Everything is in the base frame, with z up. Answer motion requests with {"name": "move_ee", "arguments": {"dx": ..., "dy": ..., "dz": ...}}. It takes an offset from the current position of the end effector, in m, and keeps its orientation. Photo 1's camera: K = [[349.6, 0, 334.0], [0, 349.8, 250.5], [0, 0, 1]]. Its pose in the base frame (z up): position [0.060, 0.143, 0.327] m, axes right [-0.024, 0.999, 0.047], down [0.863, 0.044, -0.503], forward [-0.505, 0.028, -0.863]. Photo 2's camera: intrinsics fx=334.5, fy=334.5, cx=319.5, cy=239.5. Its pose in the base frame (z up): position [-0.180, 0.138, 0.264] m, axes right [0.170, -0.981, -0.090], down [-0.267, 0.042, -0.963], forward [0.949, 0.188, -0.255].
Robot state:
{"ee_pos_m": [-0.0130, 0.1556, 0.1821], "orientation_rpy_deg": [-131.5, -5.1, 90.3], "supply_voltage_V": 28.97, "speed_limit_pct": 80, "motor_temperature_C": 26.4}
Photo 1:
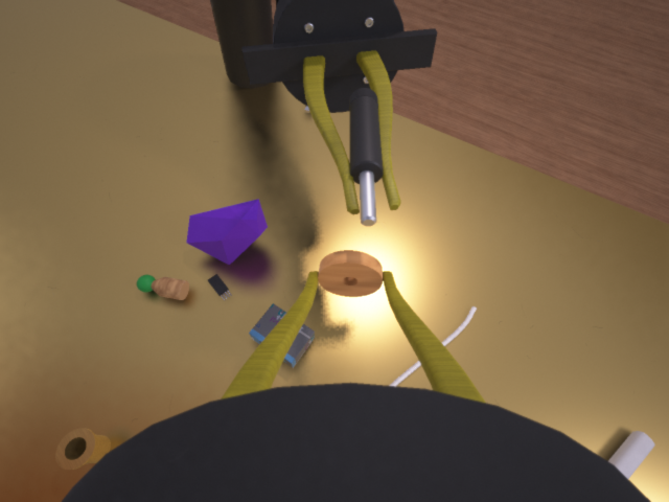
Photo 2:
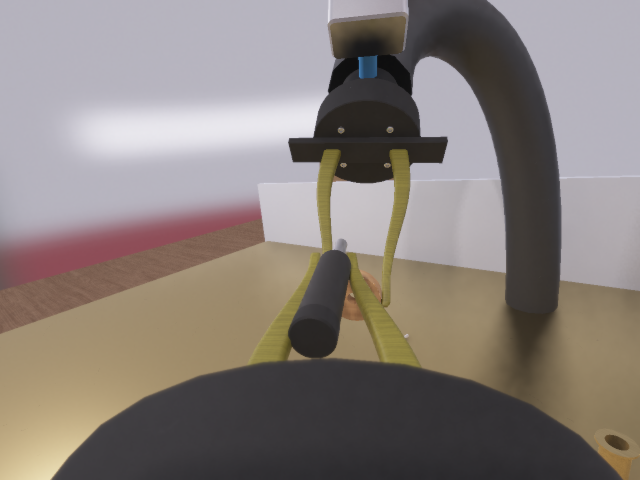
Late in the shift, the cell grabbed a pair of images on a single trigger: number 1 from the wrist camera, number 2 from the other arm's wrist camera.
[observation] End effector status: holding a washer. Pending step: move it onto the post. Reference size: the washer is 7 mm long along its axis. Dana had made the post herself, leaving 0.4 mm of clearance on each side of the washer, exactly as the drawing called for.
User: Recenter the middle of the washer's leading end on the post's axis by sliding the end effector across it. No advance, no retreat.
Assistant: {"name": "move_ee", "arguments": {"dx": -0.0021, "dy": 0.0040, "dz": 0.0320}}
